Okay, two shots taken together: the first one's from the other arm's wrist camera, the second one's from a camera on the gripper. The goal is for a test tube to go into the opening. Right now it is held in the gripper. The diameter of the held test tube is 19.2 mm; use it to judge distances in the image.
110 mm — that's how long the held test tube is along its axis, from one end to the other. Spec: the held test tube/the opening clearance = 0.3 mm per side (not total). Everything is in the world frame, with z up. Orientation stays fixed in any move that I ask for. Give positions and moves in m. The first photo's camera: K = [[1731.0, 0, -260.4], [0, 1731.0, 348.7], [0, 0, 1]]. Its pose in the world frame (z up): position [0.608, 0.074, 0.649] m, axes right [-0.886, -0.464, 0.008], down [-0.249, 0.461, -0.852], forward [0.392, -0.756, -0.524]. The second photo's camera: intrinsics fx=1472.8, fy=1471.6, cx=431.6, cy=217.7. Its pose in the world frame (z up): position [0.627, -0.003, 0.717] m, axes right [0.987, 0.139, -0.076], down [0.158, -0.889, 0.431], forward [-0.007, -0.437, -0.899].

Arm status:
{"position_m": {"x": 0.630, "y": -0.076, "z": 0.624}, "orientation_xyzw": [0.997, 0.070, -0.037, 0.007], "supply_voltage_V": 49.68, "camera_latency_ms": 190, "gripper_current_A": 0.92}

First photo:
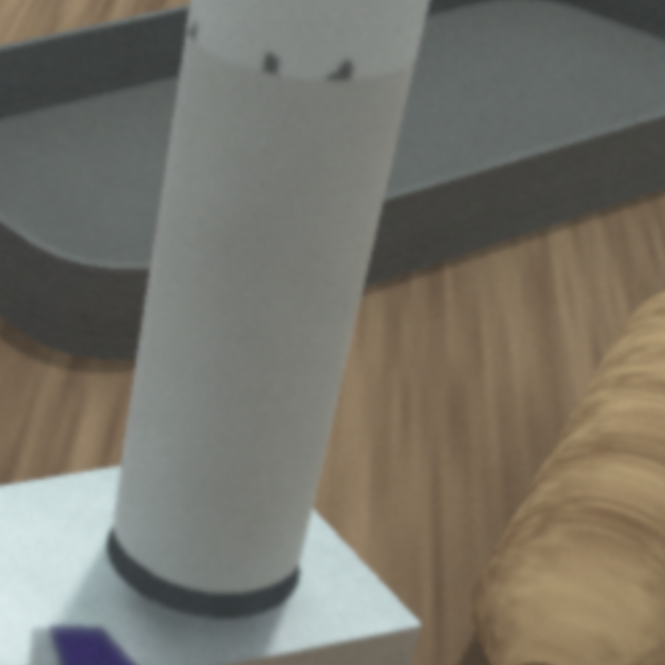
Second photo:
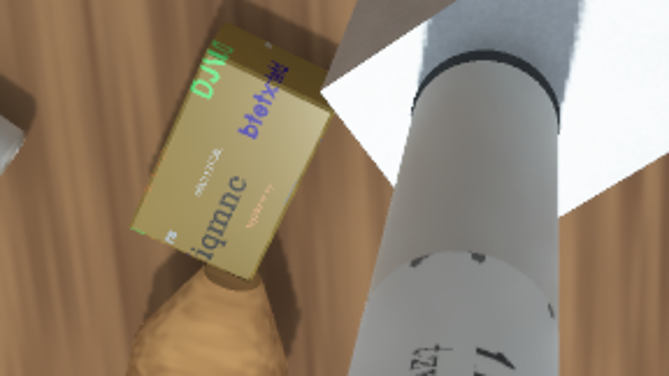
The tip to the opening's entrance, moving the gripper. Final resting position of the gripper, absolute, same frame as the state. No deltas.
{"x": 0.630, "y": -0.076, "z": 0.622}
